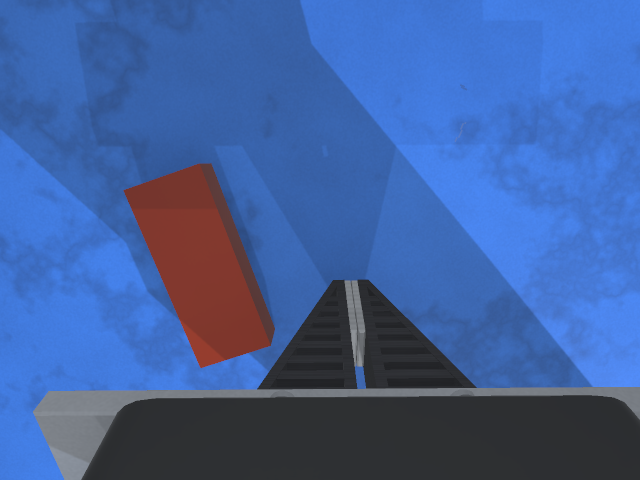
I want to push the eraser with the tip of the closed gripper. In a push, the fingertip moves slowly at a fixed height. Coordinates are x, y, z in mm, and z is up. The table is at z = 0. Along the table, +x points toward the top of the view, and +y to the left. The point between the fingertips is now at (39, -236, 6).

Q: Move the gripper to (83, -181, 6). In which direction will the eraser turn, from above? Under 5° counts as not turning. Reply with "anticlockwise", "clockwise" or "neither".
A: anticlockwise

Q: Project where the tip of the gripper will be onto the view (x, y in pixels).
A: (169, 153)
